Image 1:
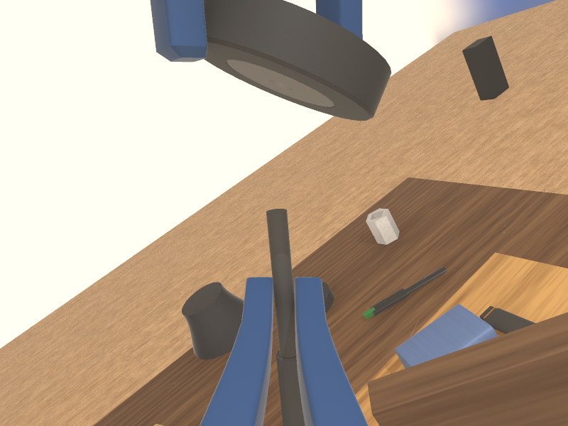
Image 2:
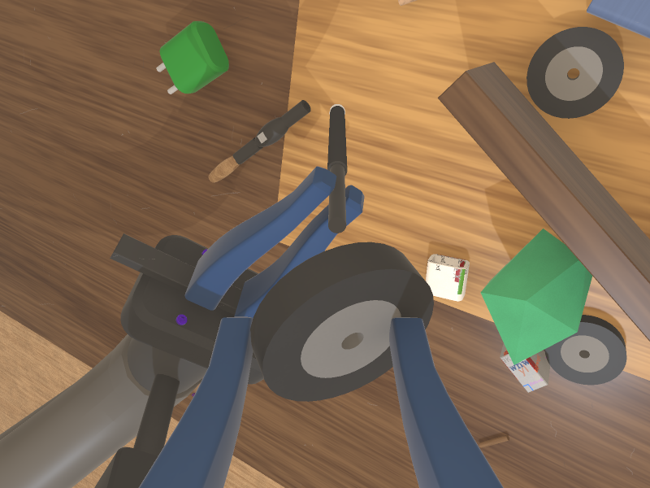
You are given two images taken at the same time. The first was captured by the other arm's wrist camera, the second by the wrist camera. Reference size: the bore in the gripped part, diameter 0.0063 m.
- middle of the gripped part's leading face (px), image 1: [280, 85]
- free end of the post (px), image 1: [276, 211]
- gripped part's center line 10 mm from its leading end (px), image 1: [295, 45]
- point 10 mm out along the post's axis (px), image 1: [273, 175]
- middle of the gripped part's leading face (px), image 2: [334, 310]
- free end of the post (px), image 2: [337, 225]
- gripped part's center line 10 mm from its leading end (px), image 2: [350, 338]
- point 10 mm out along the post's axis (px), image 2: [337, 241]
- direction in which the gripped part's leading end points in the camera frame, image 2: [-0.40, -0.61, 0.68]
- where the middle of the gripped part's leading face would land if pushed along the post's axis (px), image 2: [335, 246]
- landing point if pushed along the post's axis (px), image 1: [291, 215]

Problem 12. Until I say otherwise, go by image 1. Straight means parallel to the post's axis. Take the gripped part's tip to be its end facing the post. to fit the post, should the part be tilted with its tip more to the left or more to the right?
right

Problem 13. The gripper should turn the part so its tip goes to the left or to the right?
So the tip goes to the right.

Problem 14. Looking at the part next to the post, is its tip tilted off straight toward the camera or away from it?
Its tip is tilted off toward the camera.

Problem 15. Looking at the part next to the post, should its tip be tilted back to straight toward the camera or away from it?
Its tip should be tilted back away from the camera.

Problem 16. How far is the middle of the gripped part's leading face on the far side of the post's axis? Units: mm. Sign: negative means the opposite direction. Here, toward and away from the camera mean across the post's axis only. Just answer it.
-6.8

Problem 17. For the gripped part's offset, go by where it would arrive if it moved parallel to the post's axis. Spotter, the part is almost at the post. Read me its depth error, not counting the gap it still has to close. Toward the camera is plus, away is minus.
+6.8 mm

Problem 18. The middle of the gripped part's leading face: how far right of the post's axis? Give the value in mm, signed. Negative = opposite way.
3.9

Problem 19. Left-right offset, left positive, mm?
-3.9 mm
